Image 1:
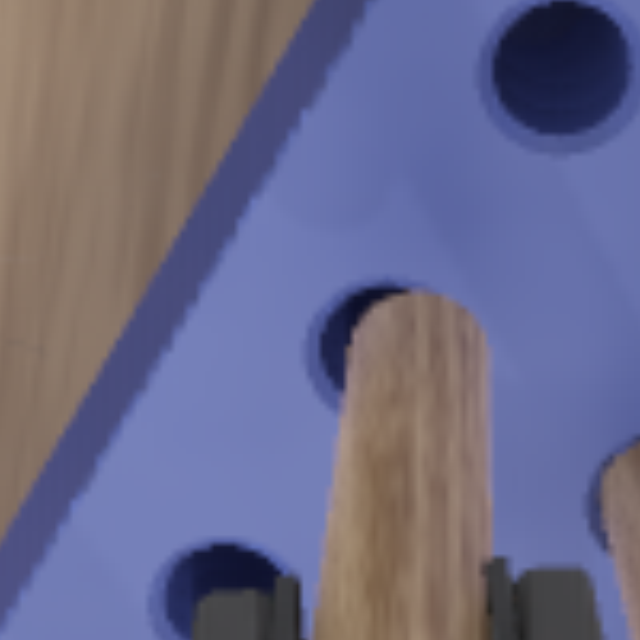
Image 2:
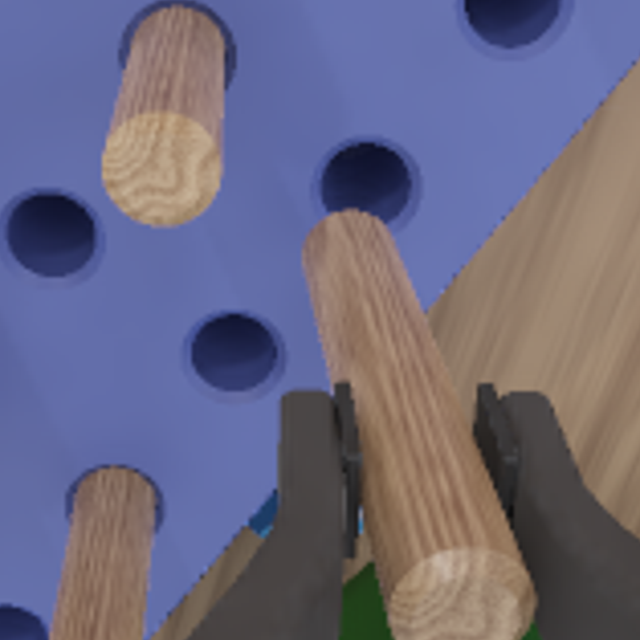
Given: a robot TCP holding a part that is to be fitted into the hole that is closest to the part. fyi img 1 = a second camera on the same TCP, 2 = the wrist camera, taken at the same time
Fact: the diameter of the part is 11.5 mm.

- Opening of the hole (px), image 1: [386, 353]
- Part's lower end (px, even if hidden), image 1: [419, 349]
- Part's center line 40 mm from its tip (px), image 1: [405, 579]
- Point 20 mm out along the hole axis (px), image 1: [390, 449]
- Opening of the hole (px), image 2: [366, 190]
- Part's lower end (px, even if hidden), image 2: [347, 250]
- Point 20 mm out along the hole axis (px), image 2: [379, 248]
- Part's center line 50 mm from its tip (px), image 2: [411, 451]
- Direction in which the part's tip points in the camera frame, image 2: [-0.06, -0.46, 0.88]
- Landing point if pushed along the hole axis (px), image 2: [341, 221]
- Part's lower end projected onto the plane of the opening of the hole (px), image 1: [416, 305]
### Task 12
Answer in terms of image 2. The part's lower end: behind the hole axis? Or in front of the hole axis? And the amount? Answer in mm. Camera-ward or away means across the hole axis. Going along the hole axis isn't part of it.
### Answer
Behind, 3.4 mm
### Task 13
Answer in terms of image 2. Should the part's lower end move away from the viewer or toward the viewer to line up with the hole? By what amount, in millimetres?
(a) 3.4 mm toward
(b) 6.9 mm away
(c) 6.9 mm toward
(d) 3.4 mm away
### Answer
a
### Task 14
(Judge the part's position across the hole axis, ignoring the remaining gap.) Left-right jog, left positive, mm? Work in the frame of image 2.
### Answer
-3.9 mm
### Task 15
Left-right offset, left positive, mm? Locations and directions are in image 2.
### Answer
3.9 mm
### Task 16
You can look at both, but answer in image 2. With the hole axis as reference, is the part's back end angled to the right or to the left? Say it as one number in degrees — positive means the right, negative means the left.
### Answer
3
